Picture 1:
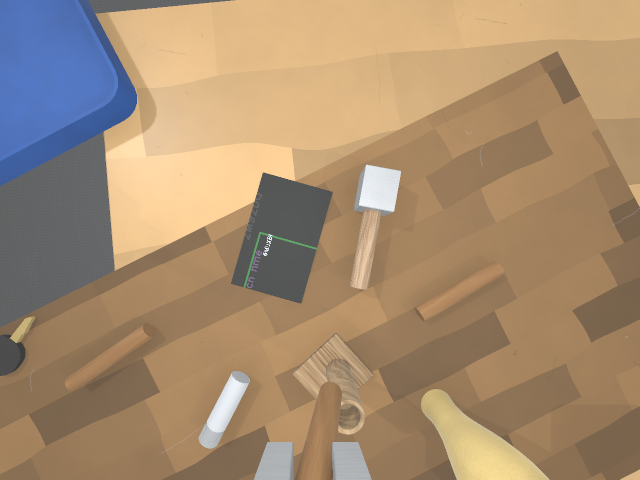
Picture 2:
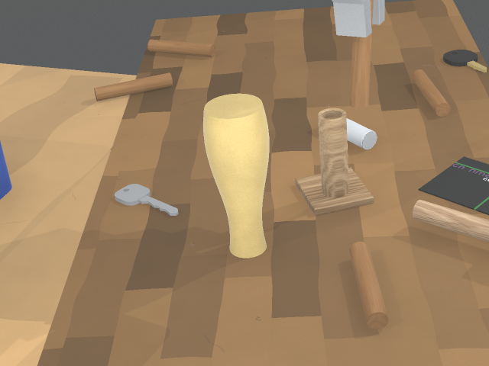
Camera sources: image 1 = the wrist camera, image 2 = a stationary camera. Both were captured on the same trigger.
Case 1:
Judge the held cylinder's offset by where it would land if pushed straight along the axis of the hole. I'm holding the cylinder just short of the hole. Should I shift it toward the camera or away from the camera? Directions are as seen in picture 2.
I should shift it toward the camera.

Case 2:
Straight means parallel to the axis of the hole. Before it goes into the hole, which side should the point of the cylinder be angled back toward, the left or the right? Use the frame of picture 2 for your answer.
It should be angled back toward the right.

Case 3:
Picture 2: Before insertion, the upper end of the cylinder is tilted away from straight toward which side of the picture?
Right

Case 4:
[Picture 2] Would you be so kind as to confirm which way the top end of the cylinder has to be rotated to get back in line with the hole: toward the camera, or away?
Toward

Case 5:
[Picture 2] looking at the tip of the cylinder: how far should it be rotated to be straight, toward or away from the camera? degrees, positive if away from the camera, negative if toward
+8.3°

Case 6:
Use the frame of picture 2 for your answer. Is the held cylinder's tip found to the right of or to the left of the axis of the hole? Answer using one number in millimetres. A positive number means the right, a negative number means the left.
16.9
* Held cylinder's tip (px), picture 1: (330, 393)
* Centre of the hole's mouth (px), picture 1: (348, 417)
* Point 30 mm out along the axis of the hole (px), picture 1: (357, 462)
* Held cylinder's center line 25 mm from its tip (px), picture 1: (324, 423)
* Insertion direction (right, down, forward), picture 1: [0.00, 0.02, 1.00]
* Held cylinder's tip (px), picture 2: (359, 105)
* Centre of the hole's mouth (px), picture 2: (332, 113)
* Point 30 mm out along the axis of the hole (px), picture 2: (330, 69)
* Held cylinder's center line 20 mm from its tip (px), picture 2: (360, 74)
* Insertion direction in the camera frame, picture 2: [0.09, 0.86, 0.50]
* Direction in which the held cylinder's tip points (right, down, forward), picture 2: [0.01, 0.93, 0.38]
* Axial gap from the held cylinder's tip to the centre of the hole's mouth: 3.7 mm
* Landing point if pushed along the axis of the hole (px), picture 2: (359, 110)
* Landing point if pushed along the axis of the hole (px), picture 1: (330, 389)

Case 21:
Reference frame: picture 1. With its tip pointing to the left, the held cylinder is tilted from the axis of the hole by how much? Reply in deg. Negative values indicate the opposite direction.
-9.0
